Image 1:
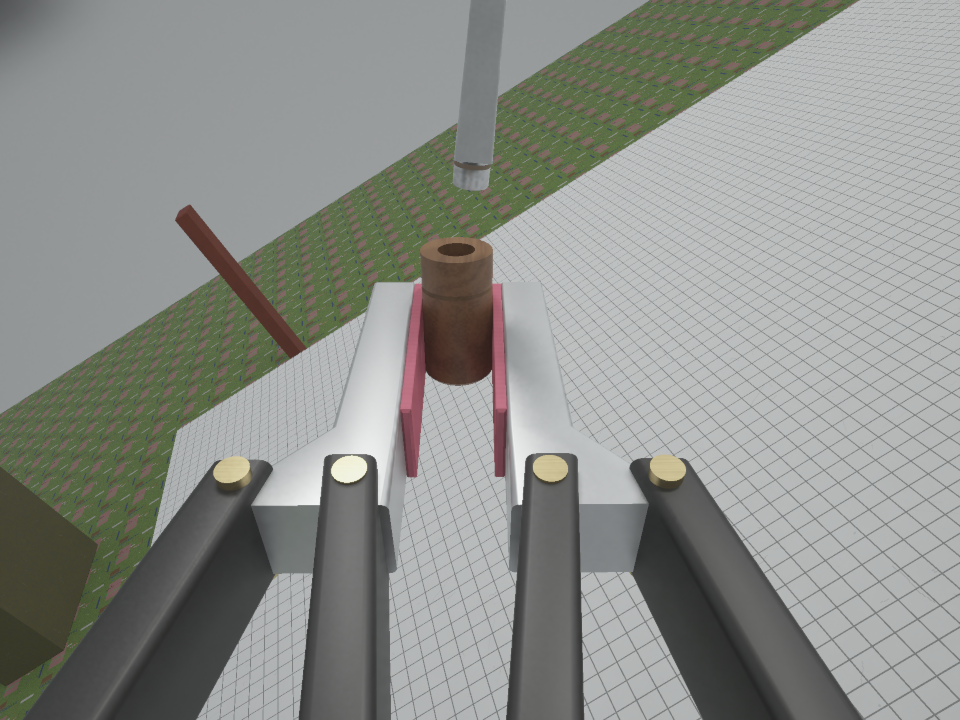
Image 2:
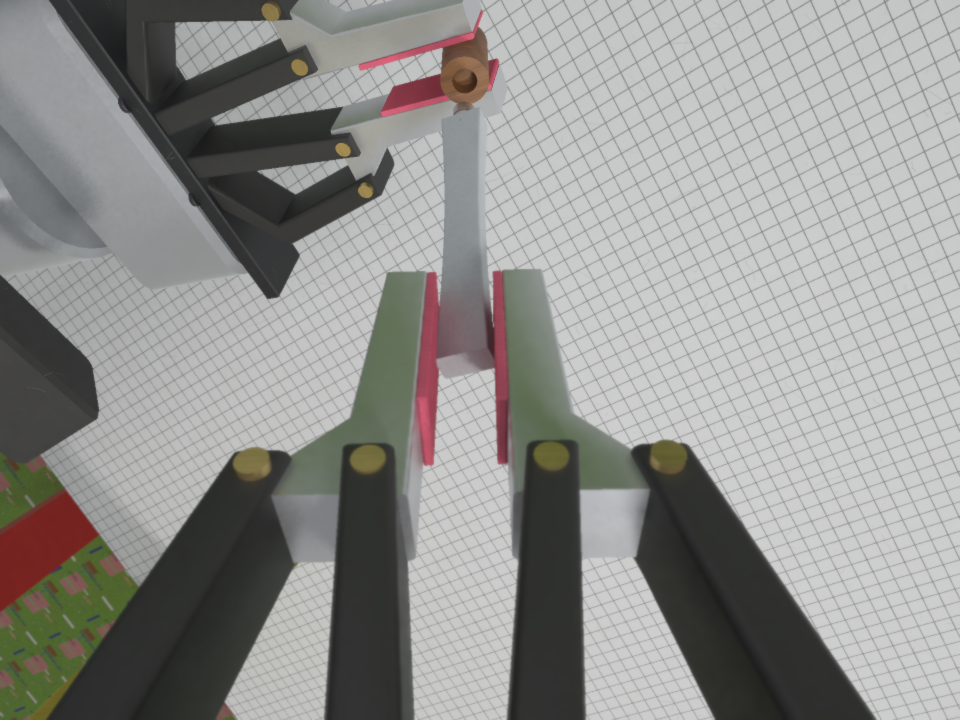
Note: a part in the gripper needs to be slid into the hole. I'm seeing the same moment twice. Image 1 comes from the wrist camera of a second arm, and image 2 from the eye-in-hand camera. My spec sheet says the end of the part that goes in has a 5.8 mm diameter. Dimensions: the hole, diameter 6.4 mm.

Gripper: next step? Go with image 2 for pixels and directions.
Tilt the part's rear end 6° to the near side, pivoting on its tip. Move the part 3 mm to the near side. Then guide it straight in.
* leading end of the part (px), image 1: [470, 185]
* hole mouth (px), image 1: [456, 249]
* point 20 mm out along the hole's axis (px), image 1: [453, 128]
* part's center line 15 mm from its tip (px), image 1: [479, 87]
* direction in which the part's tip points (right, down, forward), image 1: [-0.10, 0.85, 0.51]
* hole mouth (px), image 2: [464, 81]
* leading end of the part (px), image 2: [464, 111]
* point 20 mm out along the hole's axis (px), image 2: [464, 117]
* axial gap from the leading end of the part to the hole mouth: 11 mm
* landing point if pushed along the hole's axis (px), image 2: [464, 91]
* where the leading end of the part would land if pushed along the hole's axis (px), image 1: [471, 251]
